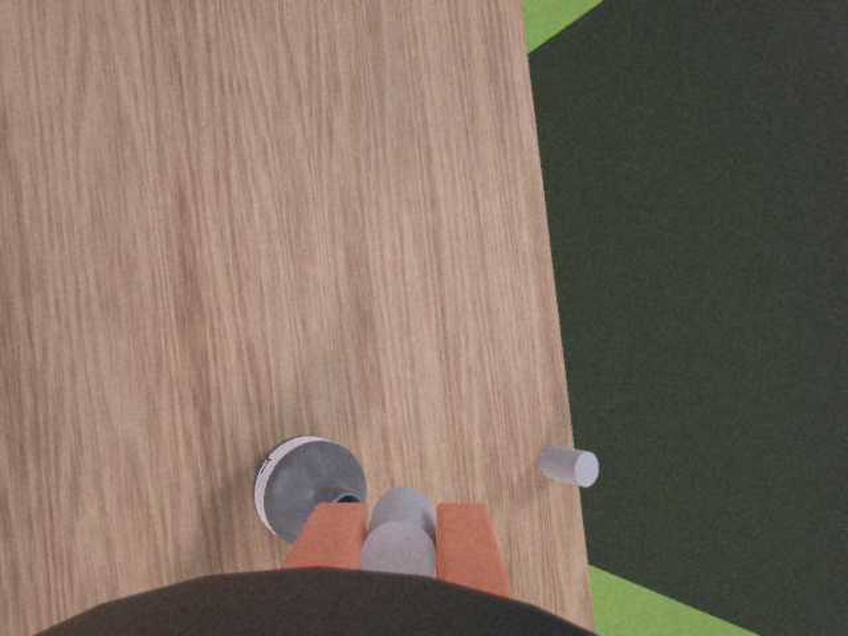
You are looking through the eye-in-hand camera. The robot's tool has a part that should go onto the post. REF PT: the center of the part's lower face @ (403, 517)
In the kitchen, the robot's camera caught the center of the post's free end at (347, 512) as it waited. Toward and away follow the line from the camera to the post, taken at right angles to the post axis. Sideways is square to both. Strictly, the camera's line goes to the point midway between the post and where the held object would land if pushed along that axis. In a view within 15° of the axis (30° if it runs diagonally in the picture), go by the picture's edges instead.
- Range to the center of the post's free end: 18.0 cm
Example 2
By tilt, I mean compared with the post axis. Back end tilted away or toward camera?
toward
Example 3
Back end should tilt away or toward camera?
away
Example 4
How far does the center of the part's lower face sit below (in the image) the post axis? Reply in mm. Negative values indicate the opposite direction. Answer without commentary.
-6.2
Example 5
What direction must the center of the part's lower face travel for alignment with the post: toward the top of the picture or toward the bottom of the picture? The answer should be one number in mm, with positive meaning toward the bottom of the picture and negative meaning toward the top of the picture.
6.2
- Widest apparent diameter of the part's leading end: 63 px
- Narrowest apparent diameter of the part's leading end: 63 px
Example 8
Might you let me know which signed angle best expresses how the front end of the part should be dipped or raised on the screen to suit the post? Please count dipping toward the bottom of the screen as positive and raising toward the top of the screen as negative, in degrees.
+21°
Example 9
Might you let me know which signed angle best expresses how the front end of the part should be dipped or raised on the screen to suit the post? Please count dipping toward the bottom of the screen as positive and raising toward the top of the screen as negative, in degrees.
+21°
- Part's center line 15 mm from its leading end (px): (400, 541)
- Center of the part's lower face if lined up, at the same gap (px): (400, 544)
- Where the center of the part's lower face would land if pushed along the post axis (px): (350, 490)
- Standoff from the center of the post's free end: 34.5 mm
